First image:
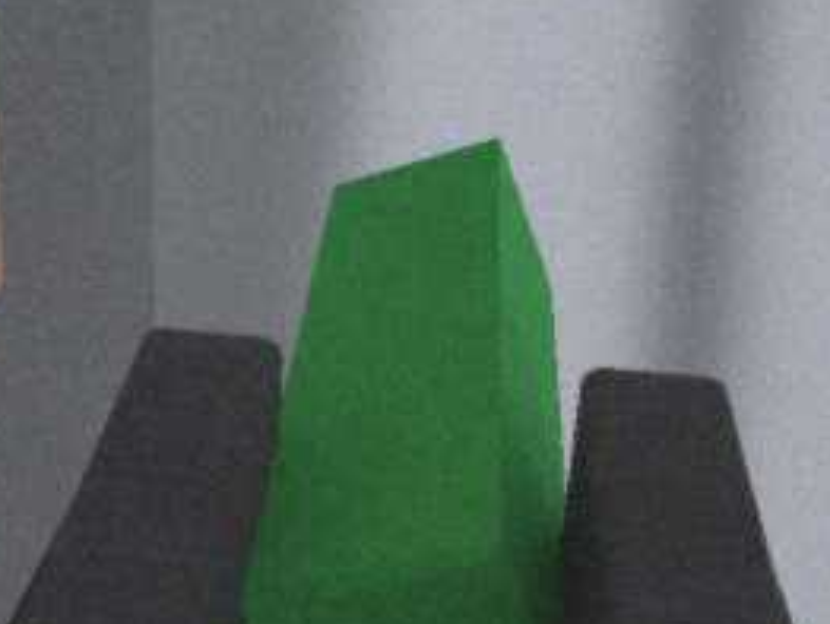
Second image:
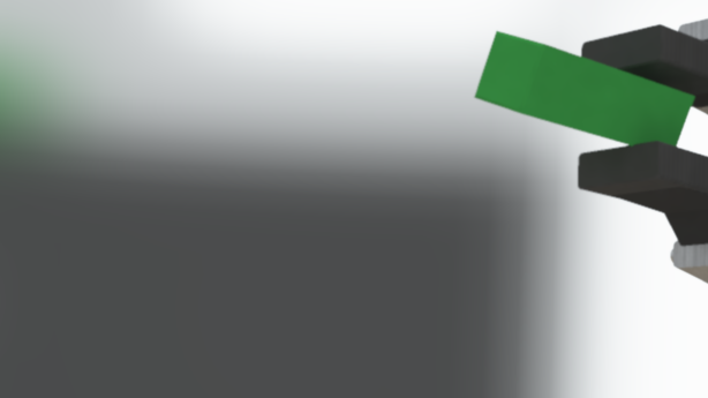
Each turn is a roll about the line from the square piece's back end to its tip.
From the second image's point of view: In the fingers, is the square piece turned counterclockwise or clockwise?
clockwise
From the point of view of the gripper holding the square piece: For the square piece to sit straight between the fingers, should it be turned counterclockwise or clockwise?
clockwise
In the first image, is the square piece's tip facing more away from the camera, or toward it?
away
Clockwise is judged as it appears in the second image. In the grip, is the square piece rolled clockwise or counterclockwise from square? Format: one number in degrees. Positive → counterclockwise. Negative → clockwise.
-22.7
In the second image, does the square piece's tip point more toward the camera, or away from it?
toward
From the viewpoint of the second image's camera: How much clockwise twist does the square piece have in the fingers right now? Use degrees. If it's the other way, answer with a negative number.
22.7
